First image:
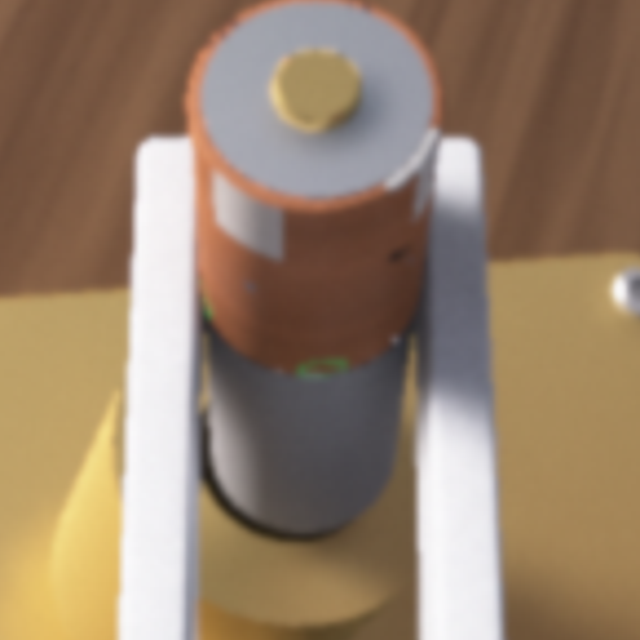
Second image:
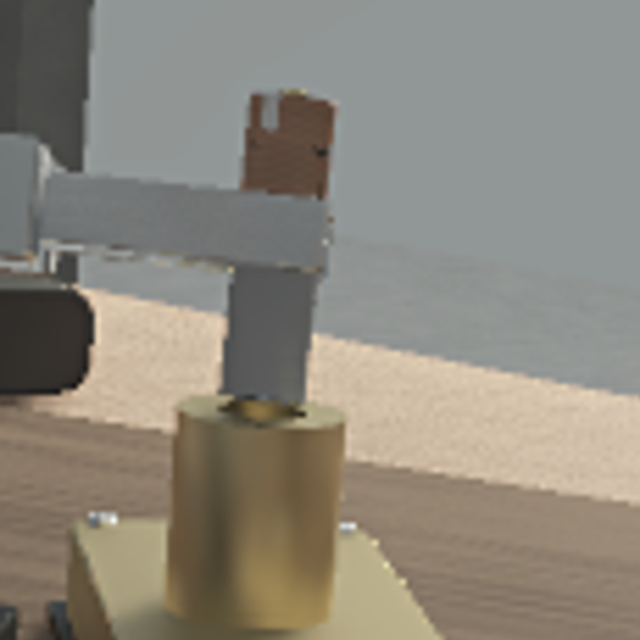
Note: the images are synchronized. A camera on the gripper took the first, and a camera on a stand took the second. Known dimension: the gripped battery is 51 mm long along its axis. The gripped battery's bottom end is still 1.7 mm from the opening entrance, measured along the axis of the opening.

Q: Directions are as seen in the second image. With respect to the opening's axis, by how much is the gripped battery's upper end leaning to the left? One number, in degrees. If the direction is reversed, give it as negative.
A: -2

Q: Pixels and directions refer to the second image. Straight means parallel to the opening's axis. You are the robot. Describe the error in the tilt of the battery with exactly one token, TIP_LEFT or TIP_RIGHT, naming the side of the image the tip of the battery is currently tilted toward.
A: TIP_LEFT

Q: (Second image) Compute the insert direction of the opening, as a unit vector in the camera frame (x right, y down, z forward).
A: [-0.09, 0.97, 0.23]

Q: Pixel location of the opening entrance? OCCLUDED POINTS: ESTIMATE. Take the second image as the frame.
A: [261, 410]

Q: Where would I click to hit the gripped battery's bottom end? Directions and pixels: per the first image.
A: [304, 448]

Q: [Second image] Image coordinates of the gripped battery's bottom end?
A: [261, 401]

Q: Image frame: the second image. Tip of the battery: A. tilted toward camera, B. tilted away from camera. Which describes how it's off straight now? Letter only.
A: A

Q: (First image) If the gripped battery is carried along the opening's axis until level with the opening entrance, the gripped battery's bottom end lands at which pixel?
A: [298, 455]

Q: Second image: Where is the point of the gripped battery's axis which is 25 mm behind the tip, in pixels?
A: [277, 249]

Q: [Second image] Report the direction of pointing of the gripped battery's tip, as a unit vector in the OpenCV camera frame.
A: [-0.10, 0.99, -0.02]

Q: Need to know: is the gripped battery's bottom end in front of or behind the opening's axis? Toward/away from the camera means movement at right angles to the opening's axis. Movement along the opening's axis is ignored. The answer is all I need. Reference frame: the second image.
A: in front

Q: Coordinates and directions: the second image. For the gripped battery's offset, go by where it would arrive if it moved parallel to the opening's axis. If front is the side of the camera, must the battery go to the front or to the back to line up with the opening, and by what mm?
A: To the back, 1 mm.

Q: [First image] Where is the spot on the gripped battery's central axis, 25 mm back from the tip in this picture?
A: [309, 302]

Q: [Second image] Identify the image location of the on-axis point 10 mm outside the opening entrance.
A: [266, 350]

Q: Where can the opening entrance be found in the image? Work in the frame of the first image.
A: [287, 452]

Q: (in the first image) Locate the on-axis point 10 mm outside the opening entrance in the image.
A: [320, 405]

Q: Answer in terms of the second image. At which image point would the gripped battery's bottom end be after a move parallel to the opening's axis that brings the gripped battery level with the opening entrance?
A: [260, 411]

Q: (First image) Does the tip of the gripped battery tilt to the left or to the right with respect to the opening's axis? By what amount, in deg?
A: right, 14°

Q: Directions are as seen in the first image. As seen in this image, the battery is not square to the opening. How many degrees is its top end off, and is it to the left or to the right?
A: 14 degrees, to the left
